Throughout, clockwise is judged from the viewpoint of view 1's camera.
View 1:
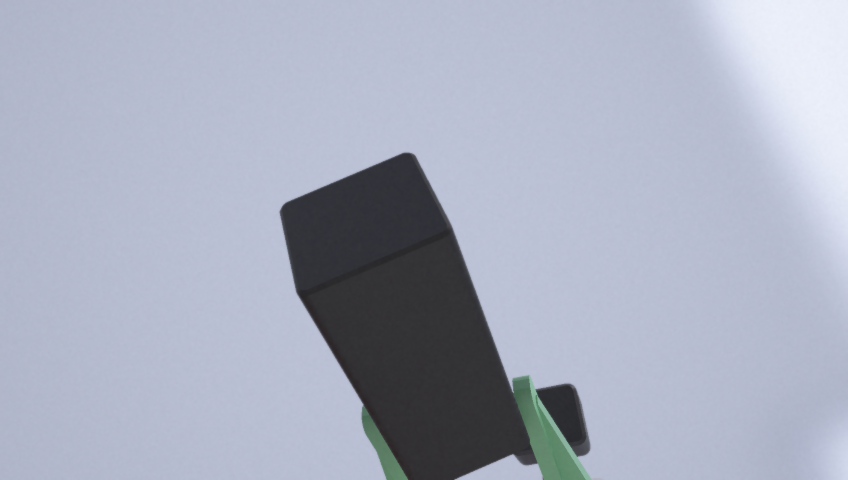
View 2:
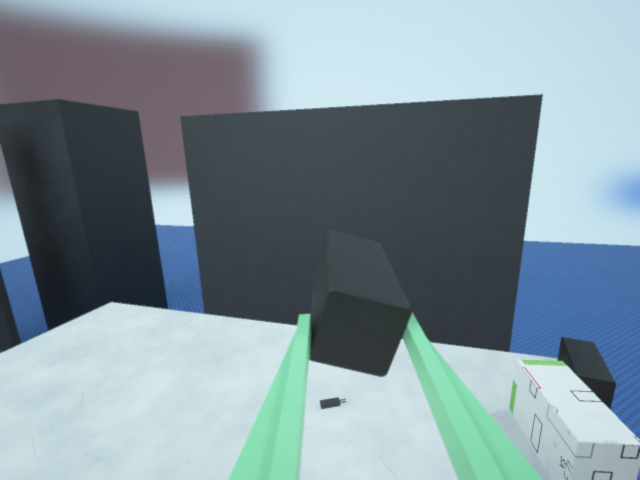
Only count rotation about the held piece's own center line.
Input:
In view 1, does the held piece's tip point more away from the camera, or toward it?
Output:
toward

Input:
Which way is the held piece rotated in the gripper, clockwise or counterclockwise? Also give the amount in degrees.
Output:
counterclockwise, 16.8°
